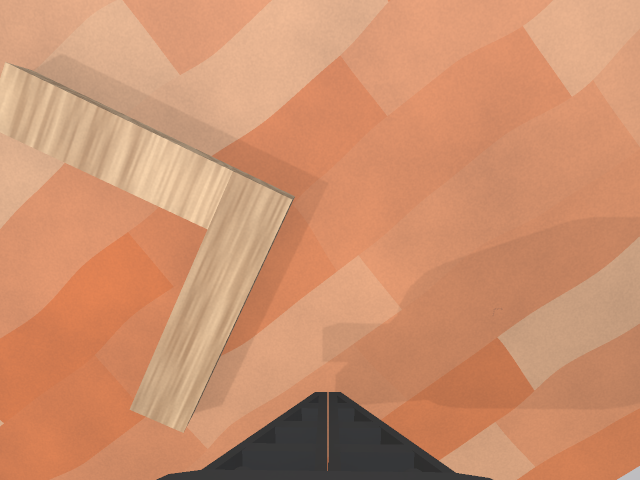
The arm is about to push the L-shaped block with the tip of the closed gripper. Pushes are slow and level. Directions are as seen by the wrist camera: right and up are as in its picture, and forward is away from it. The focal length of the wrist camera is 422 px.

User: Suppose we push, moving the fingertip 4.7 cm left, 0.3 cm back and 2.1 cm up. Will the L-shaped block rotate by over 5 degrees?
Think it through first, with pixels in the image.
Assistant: The push goes from (327, 407) to (184, 345).
In the image, it goes mostly left.
The center of mass is at (171, 236).
The push's line passes below the center of mass.
Pushing left, below the center of mass, turns it clockwise.
Answer: Yes.

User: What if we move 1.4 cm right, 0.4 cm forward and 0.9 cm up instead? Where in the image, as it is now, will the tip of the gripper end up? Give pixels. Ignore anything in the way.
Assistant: (369, 377)

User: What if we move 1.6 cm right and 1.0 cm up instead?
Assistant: (375, 377)
